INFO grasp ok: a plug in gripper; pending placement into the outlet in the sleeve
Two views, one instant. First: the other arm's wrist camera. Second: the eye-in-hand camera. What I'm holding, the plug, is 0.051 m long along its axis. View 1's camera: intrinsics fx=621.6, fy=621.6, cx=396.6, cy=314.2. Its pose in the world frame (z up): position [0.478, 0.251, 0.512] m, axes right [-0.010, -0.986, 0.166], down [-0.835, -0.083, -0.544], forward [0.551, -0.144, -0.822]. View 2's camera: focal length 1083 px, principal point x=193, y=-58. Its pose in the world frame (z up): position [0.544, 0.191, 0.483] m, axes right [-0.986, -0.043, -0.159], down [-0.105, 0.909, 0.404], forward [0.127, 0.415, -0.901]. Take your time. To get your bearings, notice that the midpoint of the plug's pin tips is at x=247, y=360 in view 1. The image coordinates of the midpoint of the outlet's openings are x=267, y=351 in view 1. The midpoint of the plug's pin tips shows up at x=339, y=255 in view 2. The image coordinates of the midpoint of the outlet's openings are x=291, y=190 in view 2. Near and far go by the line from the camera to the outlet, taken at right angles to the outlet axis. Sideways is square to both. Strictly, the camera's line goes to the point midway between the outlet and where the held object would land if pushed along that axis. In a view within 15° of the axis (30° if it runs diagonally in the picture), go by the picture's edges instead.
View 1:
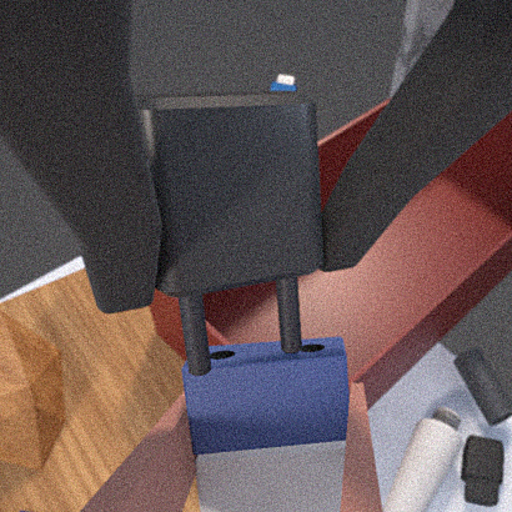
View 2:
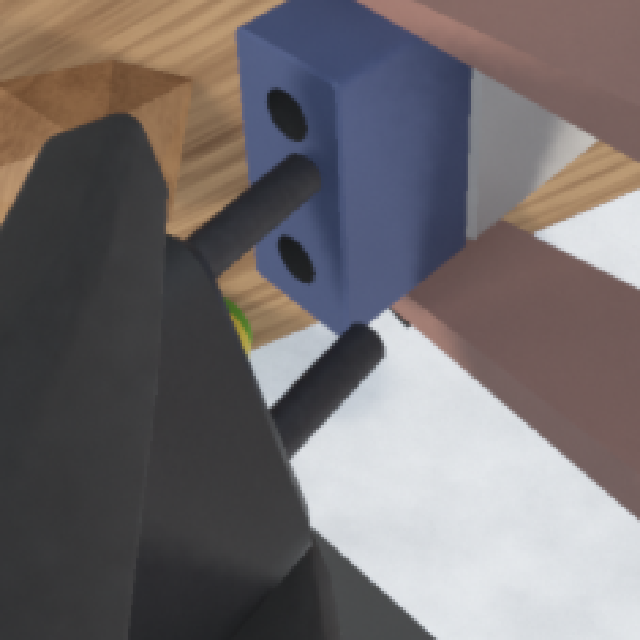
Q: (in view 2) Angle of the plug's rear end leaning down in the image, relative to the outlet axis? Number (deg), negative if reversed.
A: 5
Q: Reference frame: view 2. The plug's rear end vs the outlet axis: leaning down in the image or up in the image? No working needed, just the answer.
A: Down
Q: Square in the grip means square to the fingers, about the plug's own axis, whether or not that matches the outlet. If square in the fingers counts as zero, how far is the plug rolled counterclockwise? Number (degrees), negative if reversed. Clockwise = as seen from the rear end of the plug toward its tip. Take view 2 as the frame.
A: 0
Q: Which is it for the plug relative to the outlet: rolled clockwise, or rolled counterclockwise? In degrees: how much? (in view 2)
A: Counterclockwise, 22°
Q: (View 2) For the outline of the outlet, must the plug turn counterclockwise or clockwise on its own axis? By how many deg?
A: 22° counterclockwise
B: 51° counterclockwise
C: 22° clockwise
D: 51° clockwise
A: C
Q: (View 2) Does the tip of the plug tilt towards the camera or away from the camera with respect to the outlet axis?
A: Away
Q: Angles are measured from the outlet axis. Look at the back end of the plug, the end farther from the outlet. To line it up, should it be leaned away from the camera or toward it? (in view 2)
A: Away
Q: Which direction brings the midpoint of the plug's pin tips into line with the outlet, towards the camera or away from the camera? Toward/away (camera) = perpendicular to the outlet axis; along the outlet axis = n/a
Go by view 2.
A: Away
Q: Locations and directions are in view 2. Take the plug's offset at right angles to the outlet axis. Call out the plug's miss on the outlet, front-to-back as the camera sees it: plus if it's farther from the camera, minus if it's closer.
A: -1.7 mm
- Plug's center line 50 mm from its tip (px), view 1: x=221, y=99
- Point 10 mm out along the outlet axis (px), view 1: x=262, y=306
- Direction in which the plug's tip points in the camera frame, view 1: [0.00, 0.92, 0.38]
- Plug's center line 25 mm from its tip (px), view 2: x=157, y=426
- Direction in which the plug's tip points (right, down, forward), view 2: [0.69, -0.39, 0.61]
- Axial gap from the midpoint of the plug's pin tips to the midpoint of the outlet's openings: 0.07 cm
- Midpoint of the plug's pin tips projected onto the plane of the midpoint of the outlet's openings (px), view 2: x=344, y=252
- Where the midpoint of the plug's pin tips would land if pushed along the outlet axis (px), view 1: x=248, y=363
